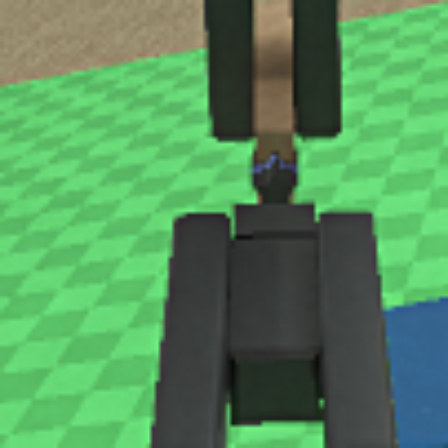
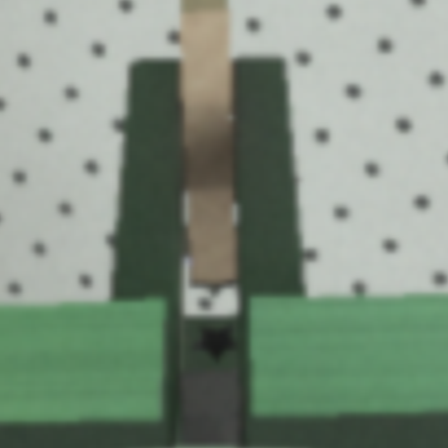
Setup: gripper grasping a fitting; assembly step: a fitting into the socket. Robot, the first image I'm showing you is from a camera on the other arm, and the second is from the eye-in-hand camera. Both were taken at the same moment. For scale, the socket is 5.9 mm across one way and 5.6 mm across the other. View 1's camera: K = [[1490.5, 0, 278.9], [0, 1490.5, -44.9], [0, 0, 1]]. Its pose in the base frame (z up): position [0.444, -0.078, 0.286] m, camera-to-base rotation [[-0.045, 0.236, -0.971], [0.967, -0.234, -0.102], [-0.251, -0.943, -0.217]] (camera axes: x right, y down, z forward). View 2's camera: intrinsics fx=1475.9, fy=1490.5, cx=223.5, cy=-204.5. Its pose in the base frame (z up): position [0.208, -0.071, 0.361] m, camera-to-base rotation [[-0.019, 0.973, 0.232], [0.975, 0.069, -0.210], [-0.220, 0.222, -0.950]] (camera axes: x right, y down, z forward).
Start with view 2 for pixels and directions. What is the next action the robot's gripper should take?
It's lined up and straight, so guide it straight in.
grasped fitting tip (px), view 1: [275, 193]
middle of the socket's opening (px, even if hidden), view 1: [275, 236]
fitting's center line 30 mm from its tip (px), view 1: [275, 62]
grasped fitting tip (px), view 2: [214, 281]
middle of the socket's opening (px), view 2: [216, 341]
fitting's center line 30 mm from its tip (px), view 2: [206, 34]
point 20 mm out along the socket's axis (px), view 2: [211, 188]
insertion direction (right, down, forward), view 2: [0.02, 0.91, 0.41]
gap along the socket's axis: 8 mm
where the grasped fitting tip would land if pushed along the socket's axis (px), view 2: [216, 341]
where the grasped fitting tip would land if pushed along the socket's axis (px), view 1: [275, 236]
